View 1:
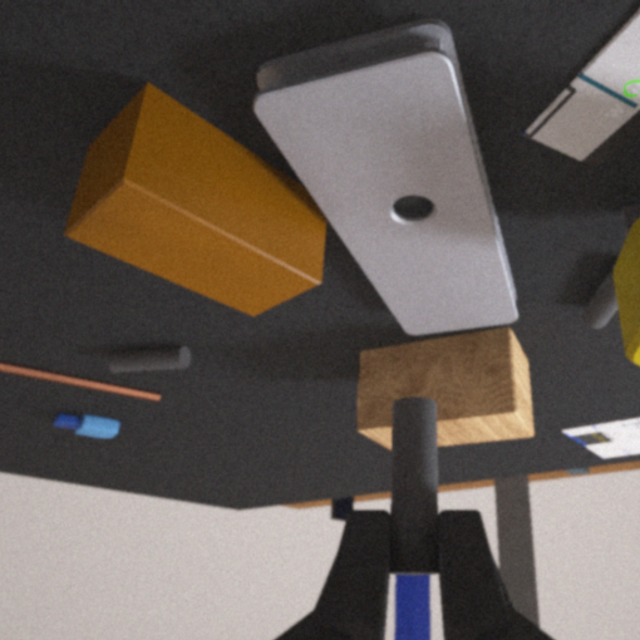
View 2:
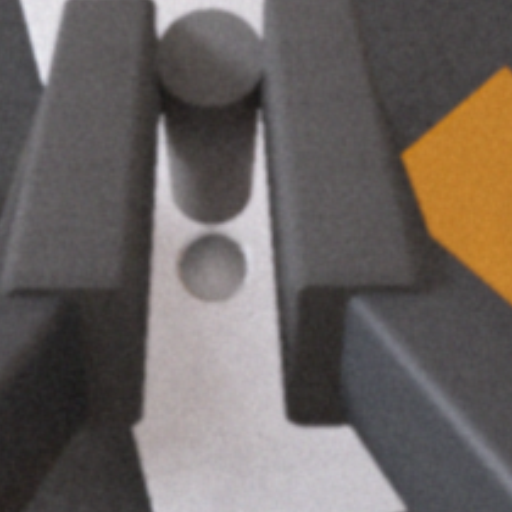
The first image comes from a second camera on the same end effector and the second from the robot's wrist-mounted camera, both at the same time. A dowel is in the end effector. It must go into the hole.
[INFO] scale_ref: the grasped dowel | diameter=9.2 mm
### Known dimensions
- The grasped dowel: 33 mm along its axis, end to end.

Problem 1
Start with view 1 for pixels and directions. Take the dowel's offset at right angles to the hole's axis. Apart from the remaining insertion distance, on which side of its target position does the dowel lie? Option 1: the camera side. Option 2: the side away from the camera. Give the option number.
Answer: 1
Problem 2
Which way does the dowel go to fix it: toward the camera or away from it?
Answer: Away from the camera, 5.6 mm.
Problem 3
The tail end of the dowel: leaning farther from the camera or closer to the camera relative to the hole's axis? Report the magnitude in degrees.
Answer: 0°
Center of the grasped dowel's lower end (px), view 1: [414, 404]
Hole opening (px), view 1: [413, 211]
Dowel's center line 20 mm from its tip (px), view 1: [414, 502]
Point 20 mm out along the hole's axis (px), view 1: [413, 279]
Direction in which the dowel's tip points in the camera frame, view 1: [0.00, -0.92, 0.39]
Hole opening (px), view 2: [214, 264]
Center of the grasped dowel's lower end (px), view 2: [211, 185]
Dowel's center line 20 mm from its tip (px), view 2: [210, 115]
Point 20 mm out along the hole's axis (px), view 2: [214, 226]
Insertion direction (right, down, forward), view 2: [0.01, 0.44, 0.90]
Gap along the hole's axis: 5.33 cm
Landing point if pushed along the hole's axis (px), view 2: [212, 299]
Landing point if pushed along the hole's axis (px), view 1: [414, 196]
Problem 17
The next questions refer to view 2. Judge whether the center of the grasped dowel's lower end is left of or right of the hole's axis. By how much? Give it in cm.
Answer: 0.03 cm left
